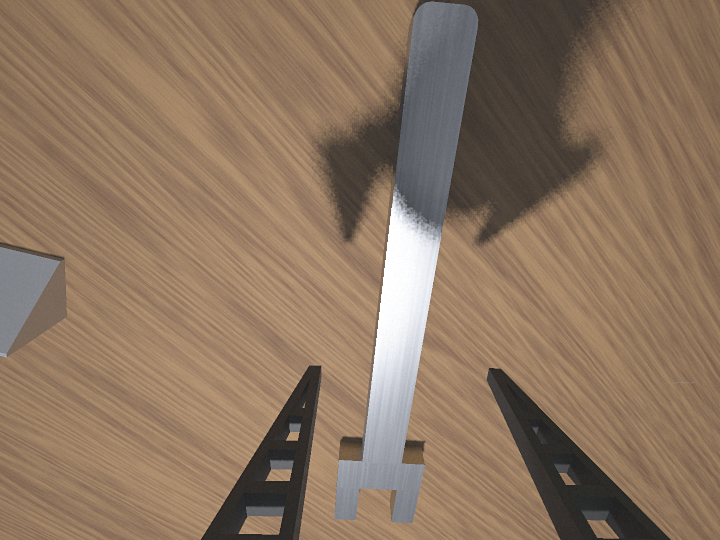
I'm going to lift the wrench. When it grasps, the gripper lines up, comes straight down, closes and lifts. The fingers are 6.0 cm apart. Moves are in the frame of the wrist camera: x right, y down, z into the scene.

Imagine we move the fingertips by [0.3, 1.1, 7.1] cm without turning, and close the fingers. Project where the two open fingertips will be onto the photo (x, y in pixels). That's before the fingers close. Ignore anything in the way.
[341, 354] and [448, 356]

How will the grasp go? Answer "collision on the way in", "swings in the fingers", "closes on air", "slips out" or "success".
success

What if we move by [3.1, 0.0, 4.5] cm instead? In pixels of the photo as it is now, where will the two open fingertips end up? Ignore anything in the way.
[394, 345] and [518, 347]

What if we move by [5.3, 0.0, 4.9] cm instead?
[439, 343] and [559, 345]
